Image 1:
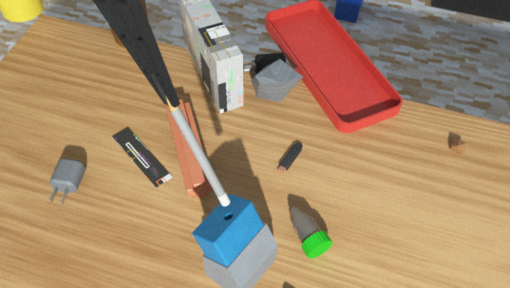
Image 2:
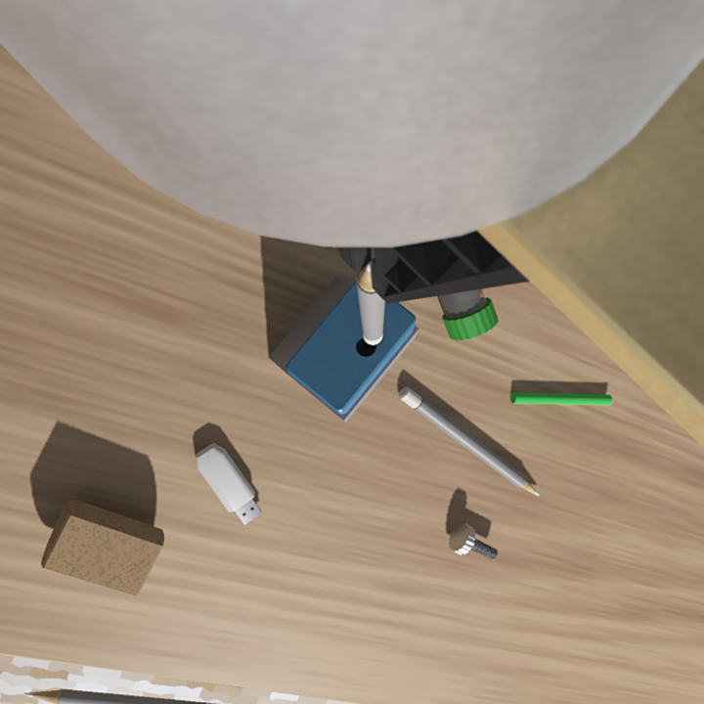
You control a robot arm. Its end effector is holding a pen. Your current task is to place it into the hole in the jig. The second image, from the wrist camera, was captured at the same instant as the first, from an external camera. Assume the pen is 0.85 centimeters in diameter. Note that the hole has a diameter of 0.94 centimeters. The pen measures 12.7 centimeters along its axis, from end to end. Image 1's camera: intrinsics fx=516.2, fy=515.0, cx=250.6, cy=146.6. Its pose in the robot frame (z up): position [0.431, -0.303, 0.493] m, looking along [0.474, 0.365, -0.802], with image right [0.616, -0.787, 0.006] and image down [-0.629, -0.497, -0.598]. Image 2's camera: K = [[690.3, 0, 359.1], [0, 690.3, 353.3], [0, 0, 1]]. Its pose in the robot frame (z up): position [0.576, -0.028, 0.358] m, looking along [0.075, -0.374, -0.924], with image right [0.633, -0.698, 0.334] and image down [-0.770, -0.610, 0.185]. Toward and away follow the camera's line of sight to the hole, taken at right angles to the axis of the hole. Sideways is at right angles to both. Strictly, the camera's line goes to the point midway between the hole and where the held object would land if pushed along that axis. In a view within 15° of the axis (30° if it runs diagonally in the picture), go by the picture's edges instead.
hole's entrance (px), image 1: (228, 216)
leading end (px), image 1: (226, 203)
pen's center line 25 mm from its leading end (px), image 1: (215, 183)
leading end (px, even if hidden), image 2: (372, 335)
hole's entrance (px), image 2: (366, 346)
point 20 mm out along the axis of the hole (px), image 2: (365, 340)
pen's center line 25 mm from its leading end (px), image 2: (372, 326)
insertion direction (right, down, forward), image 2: [0.02, 0.12, 0.99]
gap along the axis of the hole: 13 mm
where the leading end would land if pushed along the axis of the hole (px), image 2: (373, 339)
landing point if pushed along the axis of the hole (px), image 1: (231, 213)
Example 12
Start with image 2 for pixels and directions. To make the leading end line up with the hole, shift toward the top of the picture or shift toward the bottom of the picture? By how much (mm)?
3 mm down
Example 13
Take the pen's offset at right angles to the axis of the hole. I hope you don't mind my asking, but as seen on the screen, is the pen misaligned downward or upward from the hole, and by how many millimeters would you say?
Upward, 3 mm
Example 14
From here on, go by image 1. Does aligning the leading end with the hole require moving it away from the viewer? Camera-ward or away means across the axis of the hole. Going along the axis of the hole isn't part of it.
no
